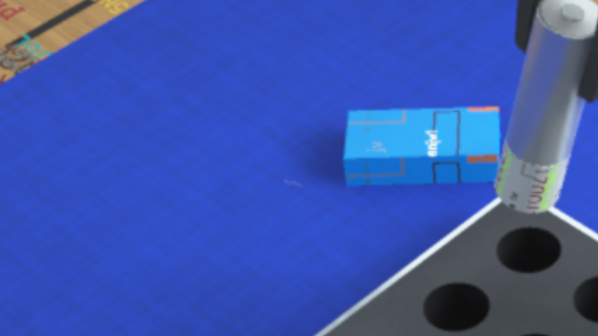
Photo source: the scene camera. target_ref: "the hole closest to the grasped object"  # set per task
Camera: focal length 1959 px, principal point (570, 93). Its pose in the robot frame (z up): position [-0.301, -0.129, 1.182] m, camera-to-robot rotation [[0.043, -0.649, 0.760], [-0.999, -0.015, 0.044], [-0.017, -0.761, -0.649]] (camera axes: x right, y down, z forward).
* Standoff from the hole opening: 23.5 mm
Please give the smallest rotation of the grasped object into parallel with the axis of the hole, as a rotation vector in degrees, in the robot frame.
[-12, 1, 0]
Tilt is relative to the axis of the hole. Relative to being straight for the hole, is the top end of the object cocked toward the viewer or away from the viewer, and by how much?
Toward the viewer, 2°
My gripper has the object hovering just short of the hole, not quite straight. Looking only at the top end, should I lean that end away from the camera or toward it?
Away from the camera.
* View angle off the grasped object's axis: 46°
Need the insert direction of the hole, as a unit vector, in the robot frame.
[0.00, 0.00, -1.00]
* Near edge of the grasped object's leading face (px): (527, 213)
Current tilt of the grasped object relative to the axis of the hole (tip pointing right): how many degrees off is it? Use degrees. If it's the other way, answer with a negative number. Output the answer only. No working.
-12
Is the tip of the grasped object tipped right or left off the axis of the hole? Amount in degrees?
Left, 12°
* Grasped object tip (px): (526, 190)
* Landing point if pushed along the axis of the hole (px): (529, 249)
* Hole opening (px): (528, 249)
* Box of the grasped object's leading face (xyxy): [494, 167, 558, 214]
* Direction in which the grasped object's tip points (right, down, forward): [-0.20, 0.73, 0.65]
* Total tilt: 12°
